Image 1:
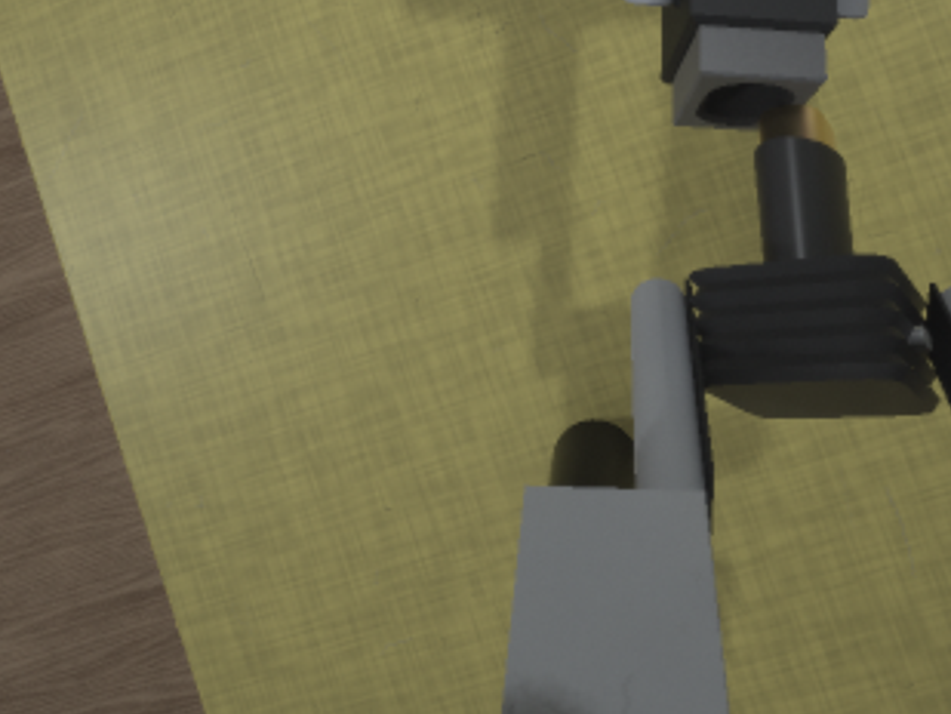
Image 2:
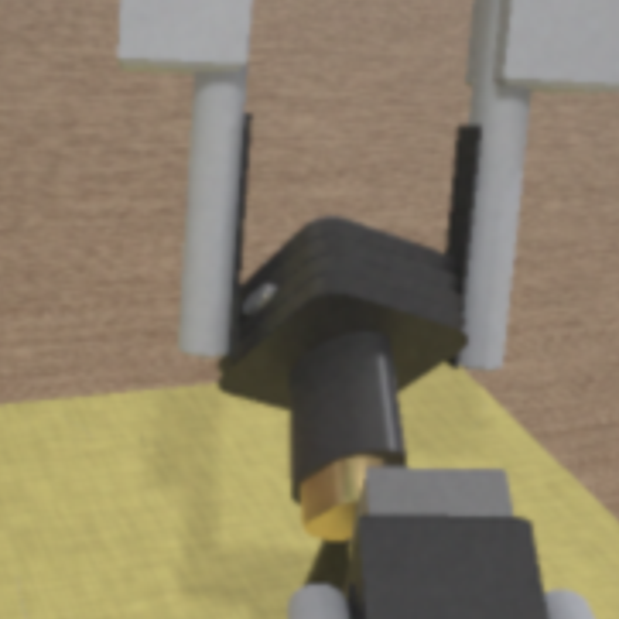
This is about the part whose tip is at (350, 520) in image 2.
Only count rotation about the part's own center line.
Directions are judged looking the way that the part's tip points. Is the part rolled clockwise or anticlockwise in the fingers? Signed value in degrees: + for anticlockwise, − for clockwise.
24
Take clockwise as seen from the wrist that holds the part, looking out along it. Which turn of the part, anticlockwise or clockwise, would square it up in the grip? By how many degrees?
Clockwise, 24 deg
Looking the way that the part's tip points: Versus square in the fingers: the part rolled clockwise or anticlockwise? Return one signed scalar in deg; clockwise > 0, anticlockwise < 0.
-24
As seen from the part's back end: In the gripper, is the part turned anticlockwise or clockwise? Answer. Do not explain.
Anticlockwise
